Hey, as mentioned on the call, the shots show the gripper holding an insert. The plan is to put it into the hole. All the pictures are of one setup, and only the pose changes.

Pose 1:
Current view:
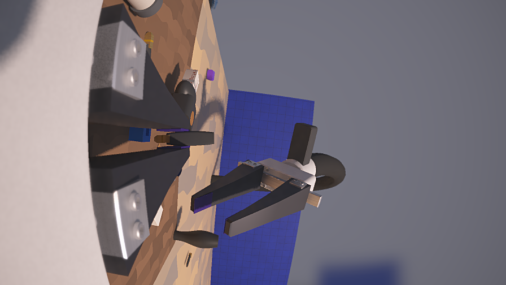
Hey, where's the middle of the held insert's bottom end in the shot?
[154, 139]
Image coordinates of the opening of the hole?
[147, 131]
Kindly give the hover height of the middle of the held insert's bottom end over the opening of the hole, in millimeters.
8.0 mm

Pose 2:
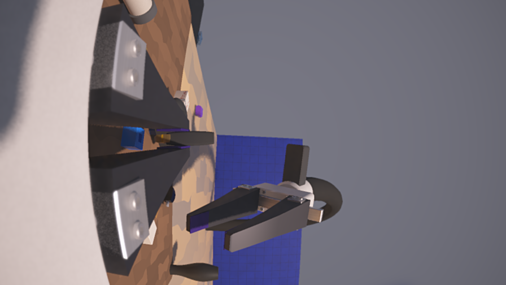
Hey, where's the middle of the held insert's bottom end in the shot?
[154, 139]
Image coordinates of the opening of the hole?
[140, 138]
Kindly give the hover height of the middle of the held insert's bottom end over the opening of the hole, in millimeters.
11.5 mm

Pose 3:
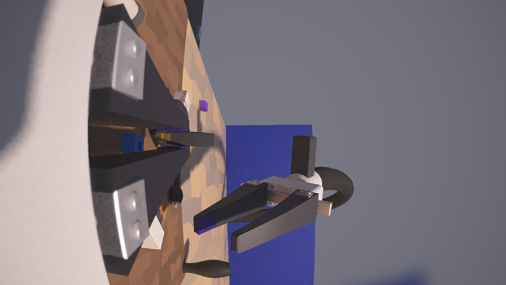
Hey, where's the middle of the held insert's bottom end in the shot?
[154, 137]
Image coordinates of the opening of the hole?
[139, 146]
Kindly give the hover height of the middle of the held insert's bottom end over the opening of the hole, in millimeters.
11.6 mm

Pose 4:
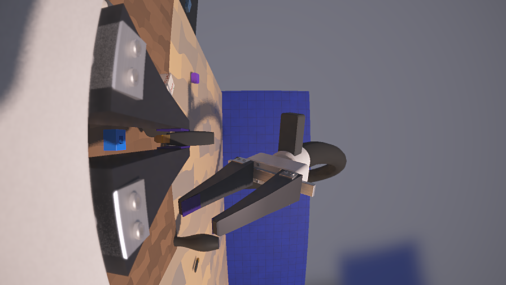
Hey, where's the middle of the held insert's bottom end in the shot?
[154, 139]
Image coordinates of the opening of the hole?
[121, 139]
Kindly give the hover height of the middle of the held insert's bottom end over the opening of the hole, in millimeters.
28.1 mm
